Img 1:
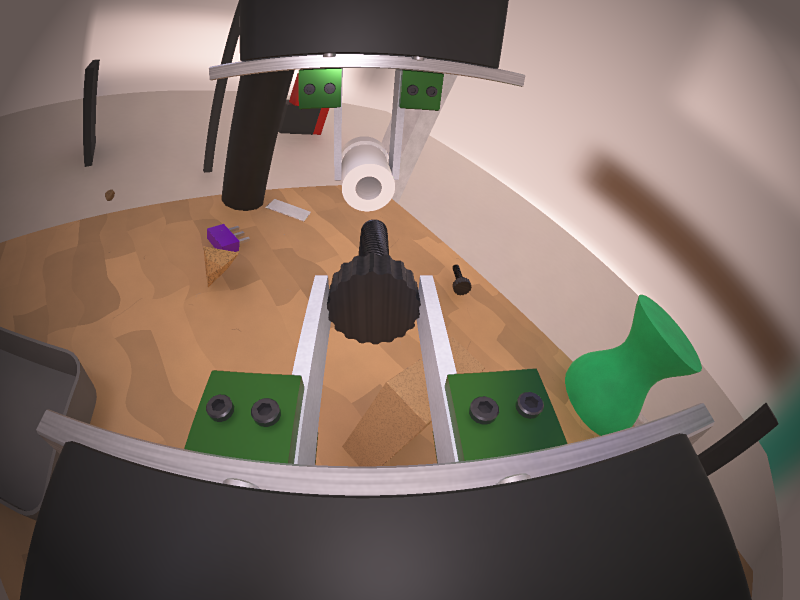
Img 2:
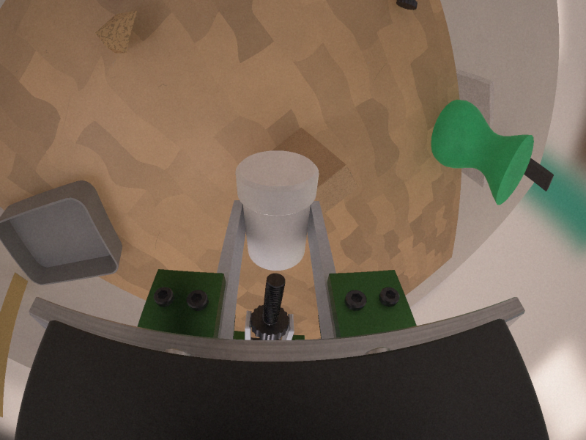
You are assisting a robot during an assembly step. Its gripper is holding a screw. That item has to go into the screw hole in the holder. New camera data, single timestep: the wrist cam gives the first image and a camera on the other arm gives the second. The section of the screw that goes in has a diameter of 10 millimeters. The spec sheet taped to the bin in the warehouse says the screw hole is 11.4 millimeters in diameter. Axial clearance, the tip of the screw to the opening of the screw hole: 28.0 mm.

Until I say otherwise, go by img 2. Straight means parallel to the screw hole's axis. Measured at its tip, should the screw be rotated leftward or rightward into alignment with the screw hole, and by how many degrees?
Leftward, 6°
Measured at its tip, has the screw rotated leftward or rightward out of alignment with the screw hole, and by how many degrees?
Rightward, 6°
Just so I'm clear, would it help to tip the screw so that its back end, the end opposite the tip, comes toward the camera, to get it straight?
No
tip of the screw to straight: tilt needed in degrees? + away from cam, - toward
-7°
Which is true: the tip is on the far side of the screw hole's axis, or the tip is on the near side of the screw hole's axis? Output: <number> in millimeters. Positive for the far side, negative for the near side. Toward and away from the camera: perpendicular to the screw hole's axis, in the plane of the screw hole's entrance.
4.0
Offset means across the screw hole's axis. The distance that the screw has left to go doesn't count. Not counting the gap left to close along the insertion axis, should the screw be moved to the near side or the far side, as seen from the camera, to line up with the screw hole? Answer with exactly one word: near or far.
near
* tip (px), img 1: (374, 230)
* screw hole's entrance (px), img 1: (368, 188)
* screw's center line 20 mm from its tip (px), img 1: (373, 258)
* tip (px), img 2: (276, 279)
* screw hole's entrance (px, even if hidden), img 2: (276, 248)
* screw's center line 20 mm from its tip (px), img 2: (272, 302)
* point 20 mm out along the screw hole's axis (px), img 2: (276, 276)
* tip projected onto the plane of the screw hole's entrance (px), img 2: (276, 241)
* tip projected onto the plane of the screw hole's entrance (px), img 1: (368, 196)
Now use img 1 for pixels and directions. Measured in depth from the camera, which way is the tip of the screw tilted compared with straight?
Away from the camera
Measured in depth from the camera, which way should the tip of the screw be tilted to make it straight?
Toward the camera
